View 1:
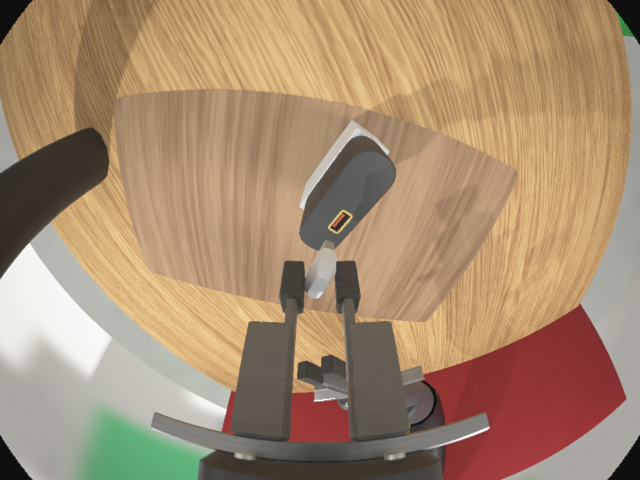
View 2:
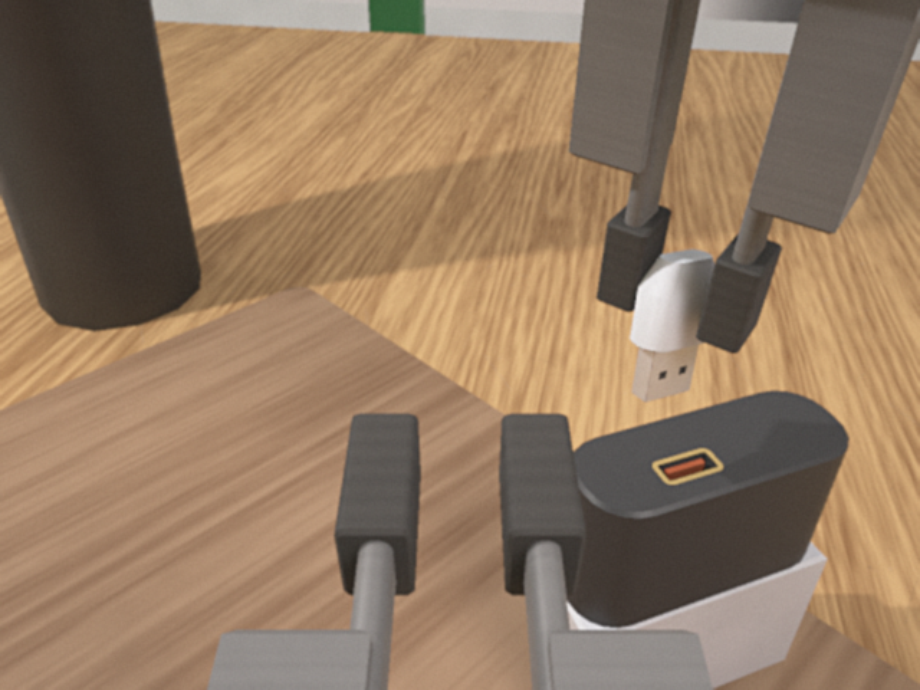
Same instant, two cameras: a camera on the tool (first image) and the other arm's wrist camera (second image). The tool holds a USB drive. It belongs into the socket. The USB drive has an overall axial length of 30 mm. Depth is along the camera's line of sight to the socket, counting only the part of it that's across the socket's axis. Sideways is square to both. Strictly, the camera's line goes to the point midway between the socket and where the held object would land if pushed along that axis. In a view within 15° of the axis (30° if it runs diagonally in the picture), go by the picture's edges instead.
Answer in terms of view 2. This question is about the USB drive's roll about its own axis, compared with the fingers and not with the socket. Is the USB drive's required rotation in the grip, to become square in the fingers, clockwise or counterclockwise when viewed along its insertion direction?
Counterclockwise

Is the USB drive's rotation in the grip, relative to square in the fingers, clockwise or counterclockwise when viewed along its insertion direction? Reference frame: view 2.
Clockwise

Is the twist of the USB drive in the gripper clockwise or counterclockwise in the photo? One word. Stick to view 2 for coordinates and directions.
clockwise

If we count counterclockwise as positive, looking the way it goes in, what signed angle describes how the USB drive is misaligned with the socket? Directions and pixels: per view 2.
7°

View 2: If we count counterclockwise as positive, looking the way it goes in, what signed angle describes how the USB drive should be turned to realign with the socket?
-7°

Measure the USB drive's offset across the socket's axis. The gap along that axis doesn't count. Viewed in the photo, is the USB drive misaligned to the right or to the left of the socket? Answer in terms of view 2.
Left

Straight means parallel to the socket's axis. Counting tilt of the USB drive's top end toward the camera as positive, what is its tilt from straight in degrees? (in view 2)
-9°

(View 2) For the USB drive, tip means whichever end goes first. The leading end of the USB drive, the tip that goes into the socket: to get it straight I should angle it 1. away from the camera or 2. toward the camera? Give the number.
1

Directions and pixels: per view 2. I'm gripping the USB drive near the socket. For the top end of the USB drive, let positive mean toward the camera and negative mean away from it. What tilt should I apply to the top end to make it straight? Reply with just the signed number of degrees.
9
